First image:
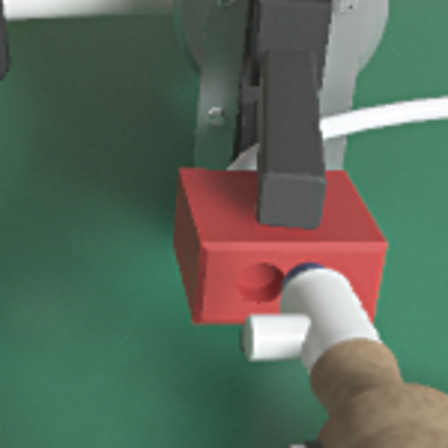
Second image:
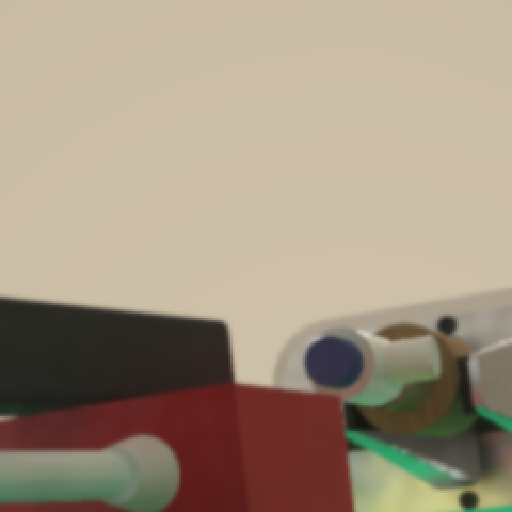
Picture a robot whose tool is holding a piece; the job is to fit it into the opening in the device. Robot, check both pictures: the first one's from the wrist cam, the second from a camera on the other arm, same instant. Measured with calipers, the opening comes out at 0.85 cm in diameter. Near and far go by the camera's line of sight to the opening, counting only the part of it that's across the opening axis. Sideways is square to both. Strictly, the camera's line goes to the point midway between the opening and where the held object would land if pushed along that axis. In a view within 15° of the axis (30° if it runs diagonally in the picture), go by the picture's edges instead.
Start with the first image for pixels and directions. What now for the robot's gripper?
Move the piece 6.8 mm to the left and 14.3 mm away from the viewer. Then slide it straight in.
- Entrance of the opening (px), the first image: (261,284)
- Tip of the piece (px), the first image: (305,282)
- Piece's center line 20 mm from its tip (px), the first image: (342,353)
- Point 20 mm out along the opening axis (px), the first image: (283,344)
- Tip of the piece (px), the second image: (327,361)
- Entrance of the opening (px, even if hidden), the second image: (267,472)
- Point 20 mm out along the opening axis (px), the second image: (324,470)
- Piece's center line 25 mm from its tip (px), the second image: (377,372)
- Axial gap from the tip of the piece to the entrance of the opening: 26.8 mm
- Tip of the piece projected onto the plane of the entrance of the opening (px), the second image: (251,346)
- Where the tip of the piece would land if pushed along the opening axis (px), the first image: (272,204)
